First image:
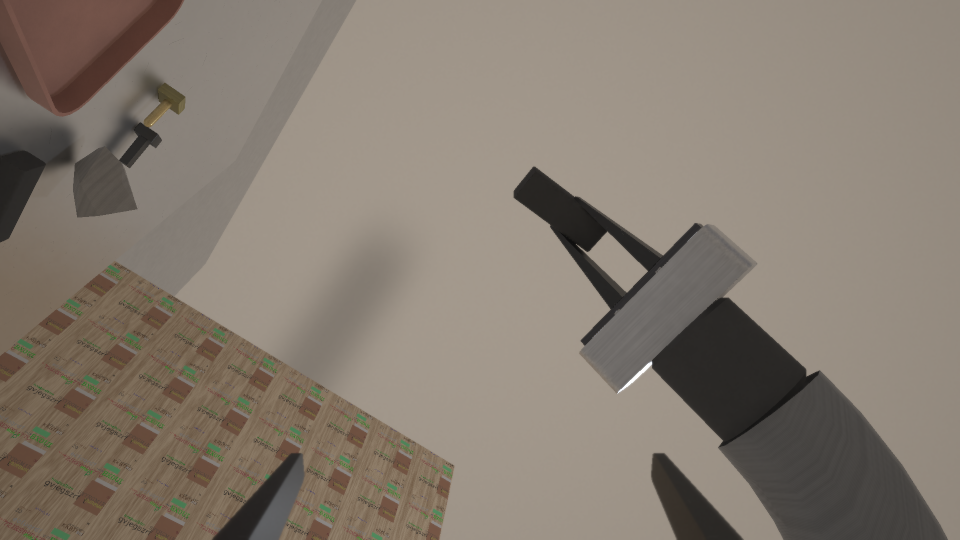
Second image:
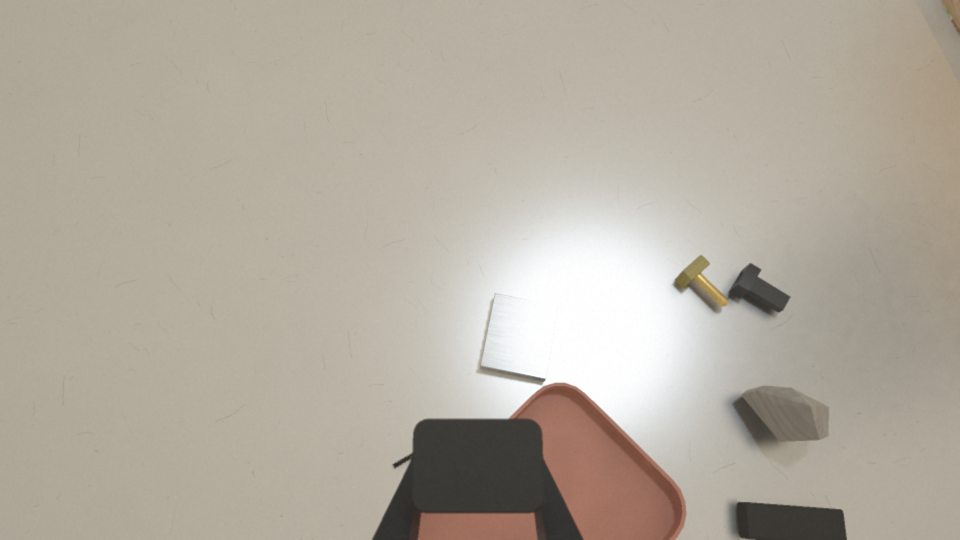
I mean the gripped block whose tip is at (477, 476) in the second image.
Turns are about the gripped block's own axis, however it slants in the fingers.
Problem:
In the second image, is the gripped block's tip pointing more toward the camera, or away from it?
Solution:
Away

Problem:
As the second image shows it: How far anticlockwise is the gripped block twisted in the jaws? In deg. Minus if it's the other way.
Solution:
0
